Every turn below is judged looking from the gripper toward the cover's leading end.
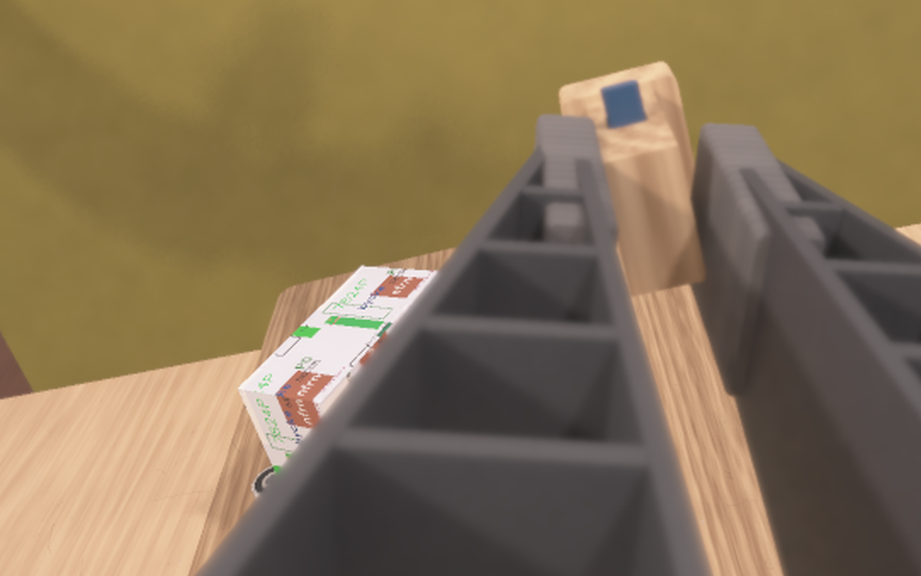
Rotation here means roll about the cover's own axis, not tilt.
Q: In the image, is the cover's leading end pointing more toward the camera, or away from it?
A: away

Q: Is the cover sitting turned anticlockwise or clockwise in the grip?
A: anticlockwise
